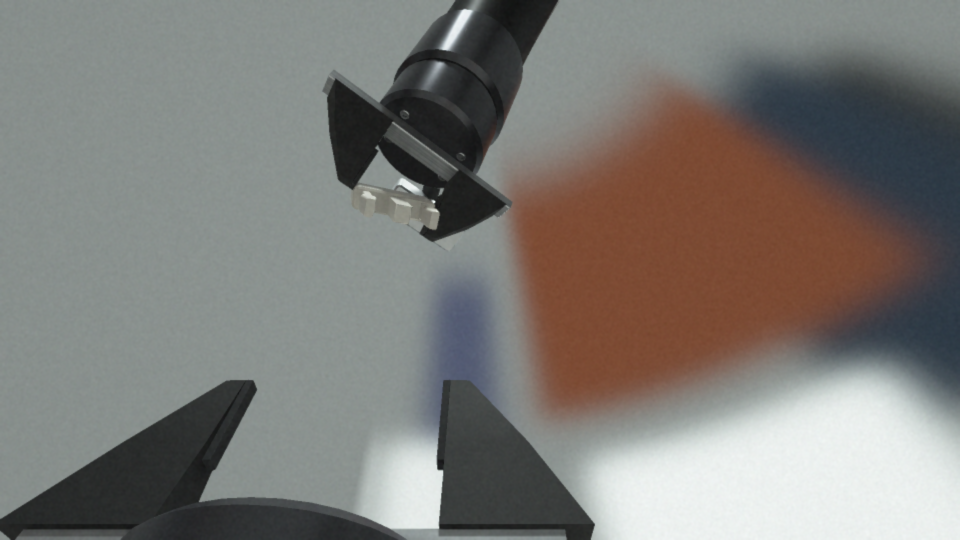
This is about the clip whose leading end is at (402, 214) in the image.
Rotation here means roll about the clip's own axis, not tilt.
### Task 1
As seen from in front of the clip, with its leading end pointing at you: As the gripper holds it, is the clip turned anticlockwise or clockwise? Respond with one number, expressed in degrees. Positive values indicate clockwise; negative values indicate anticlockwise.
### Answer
-22
